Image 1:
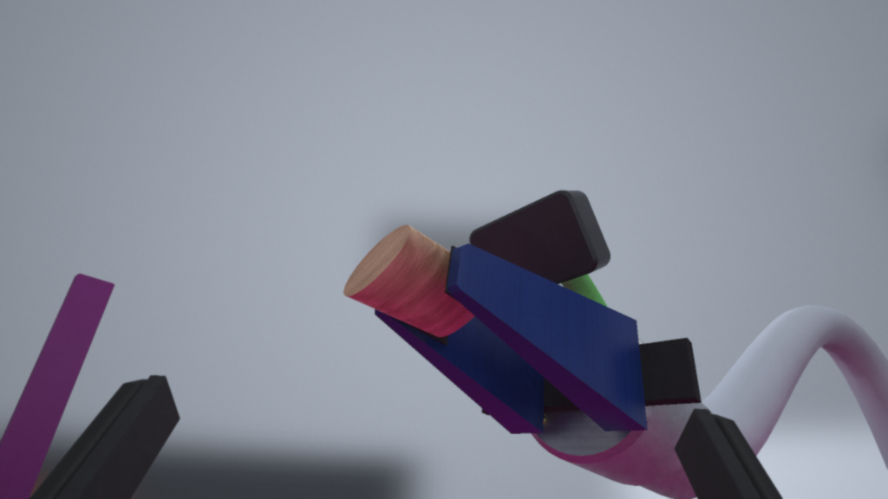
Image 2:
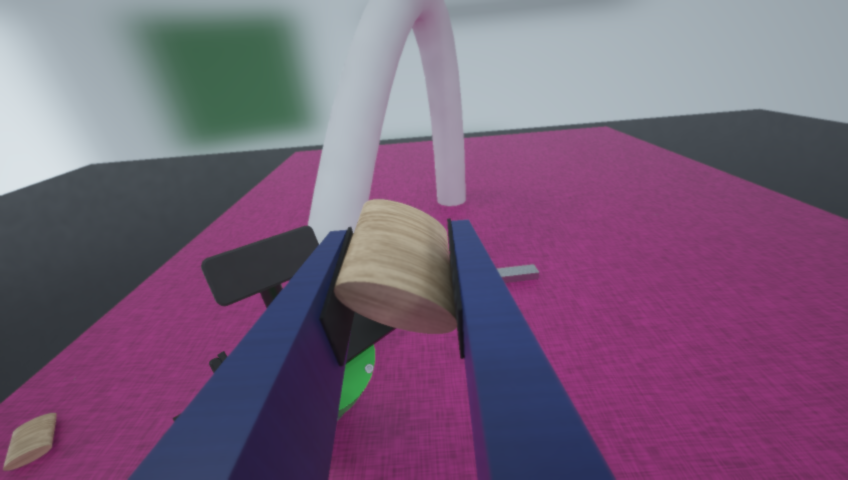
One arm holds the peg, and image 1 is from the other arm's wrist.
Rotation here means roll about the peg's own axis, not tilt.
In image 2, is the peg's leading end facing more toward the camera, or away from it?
Away
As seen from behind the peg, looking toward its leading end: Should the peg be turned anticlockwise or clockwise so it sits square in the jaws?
Anticlockwise
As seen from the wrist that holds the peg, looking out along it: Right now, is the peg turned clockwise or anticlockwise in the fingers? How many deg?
30 degrees clockwise
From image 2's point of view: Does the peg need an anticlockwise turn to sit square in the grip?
Yes
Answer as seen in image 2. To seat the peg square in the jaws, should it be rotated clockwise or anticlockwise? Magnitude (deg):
30 degrees anticlockwise
